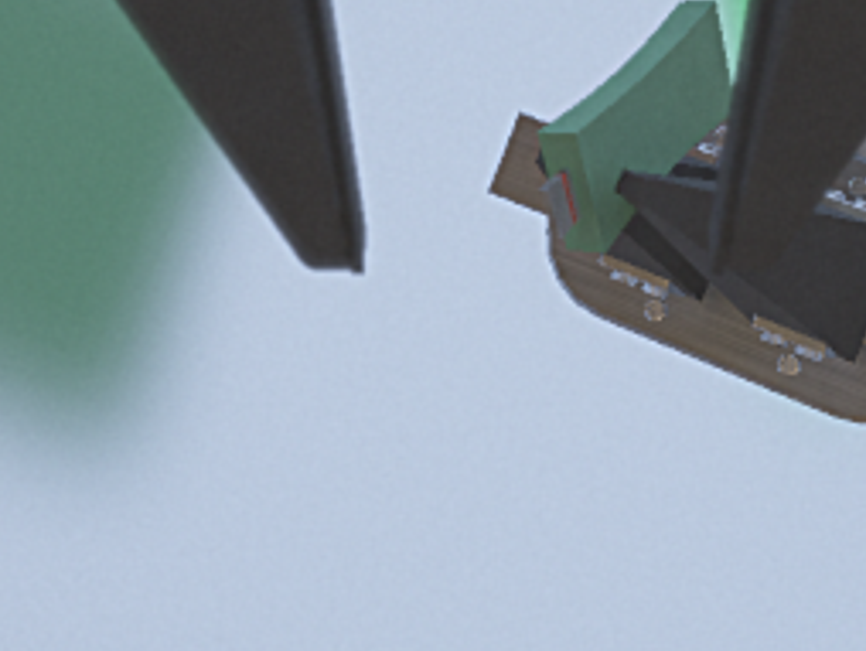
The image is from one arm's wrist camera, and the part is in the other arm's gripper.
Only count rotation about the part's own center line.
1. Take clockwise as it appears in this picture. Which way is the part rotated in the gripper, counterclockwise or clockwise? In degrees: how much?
Counterclockwise, 19°
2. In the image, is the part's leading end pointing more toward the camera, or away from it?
Toward
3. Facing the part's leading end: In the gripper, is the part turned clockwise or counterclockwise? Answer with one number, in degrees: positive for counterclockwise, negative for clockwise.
19
